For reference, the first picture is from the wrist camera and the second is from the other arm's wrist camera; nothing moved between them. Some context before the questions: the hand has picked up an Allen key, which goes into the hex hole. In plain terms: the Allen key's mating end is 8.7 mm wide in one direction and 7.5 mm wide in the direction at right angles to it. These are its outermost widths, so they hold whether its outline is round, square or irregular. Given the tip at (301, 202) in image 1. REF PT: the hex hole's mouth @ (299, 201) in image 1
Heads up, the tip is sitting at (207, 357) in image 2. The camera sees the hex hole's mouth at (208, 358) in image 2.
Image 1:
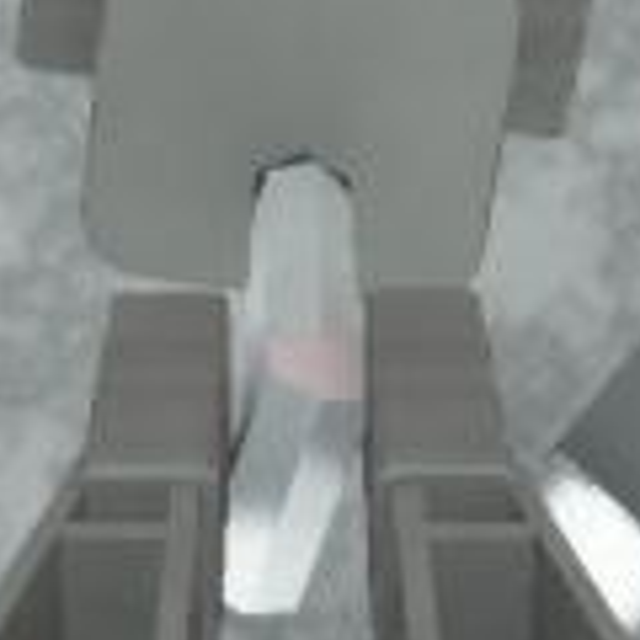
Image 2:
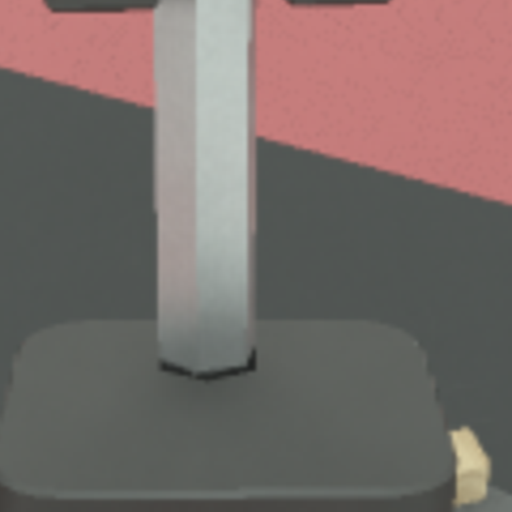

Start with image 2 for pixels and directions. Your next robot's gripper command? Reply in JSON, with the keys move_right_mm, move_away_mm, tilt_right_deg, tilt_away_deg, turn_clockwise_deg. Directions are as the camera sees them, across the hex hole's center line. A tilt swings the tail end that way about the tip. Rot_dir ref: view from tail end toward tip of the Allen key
{"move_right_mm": 0.1, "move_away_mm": 0.0, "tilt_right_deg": 0, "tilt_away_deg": 0, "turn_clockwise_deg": -10}
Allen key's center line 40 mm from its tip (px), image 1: (303, 436)
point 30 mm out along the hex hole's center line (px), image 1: (301, 365)
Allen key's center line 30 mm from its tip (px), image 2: (205, 9)
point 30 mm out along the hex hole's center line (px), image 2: (207, 11)
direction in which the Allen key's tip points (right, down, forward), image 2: [0.00, 0.92, 0.40]
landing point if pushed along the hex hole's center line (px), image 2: (207, 358)
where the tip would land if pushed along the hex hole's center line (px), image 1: (301, 201)
